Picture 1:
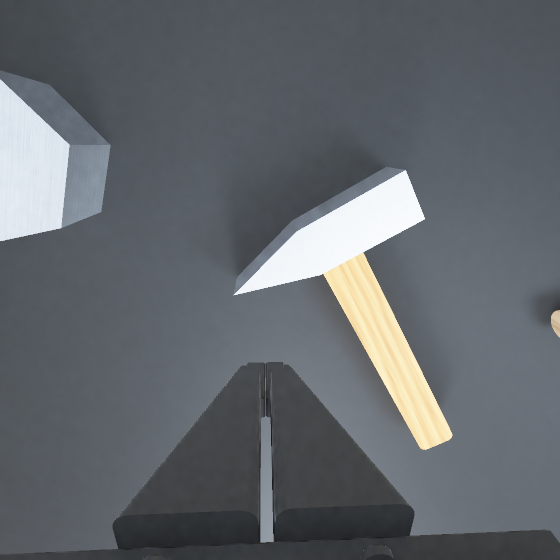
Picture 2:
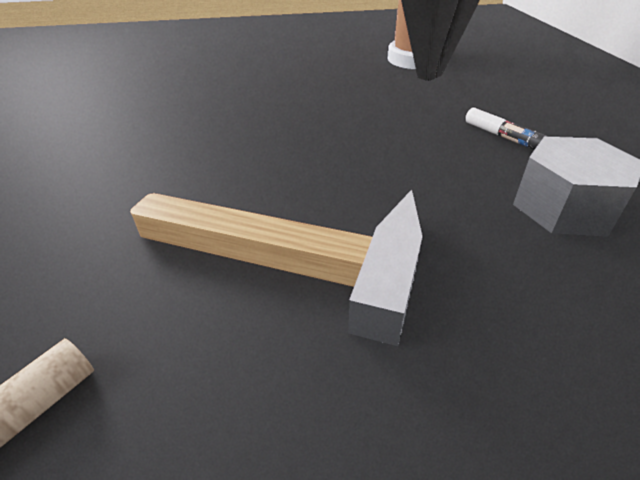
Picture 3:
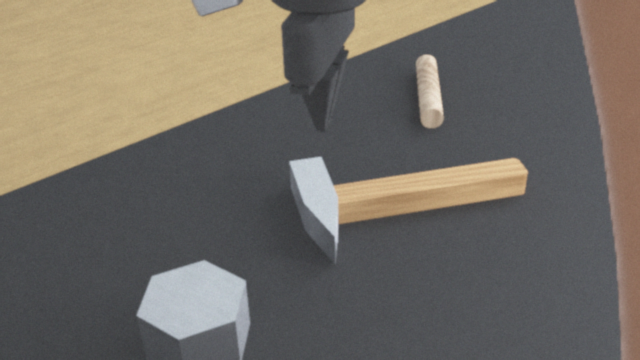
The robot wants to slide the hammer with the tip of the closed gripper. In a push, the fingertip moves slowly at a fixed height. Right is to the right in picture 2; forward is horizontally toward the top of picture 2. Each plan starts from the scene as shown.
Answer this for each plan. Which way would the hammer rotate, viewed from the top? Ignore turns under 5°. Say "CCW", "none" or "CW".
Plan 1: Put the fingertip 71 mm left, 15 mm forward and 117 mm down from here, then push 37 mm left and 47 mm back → CCW
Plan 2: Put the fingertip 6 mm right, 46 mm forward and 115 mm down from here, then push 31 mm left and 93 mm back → CW
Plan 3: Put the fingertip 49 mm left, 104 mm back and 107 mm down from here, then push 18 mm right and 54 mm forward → none
